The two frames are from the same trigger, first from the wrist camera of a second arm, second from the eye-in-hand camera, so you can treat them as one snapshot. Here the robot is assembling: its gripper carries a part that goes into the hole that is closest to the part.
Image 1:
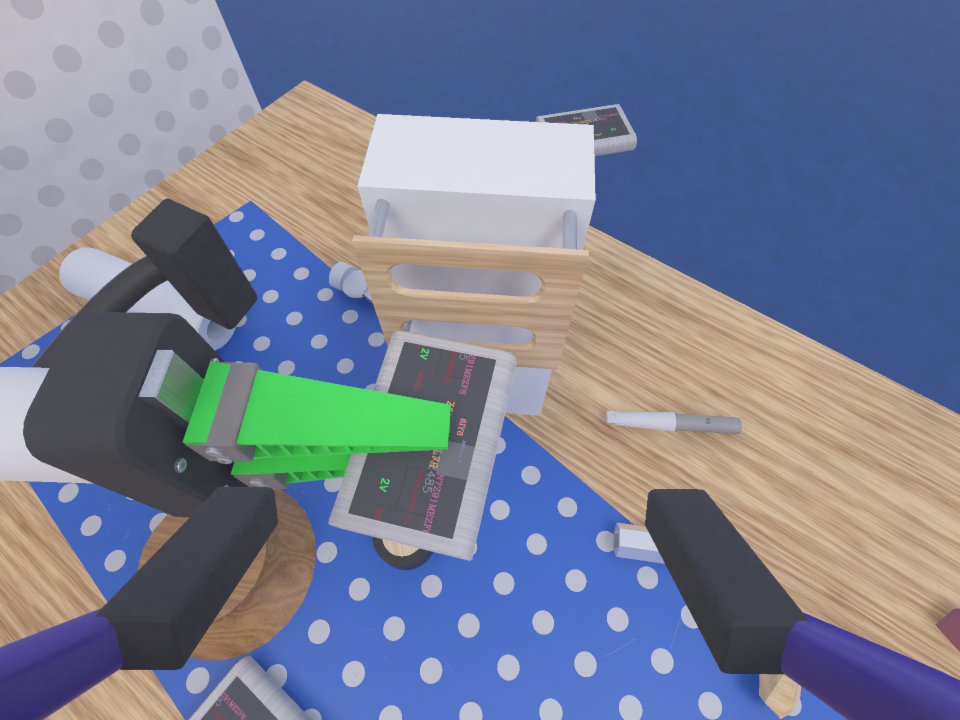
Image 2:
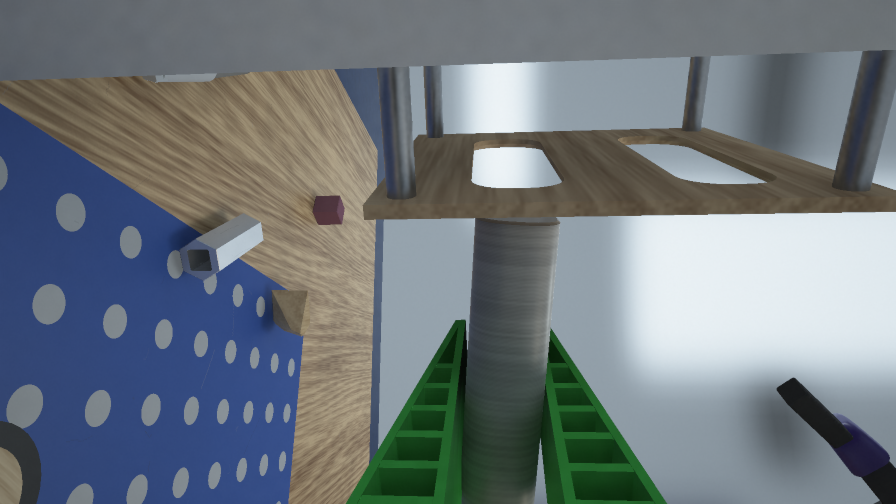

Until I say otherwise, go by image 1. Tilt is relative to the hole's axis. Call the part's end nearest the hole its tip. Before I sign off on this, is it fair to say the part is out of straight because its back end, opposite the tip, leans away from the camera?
Yes

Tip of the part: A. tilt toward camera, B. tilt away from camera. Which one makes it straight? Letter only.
B

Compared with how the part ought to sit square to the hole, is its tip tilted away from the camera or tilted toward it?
Toward it

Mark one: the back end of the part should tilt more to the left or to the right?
right

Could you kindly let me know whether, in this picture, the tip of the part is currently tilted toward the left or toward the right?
The tip is tilted toward the right.

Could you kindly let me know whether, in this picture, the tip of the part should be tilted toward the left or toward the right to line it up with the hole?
The tip should be tilted toward the left.

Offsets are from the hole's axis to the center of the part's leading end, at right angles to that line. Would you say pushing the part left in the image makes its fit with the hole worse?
Yes

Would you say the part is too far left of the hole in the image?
Yes
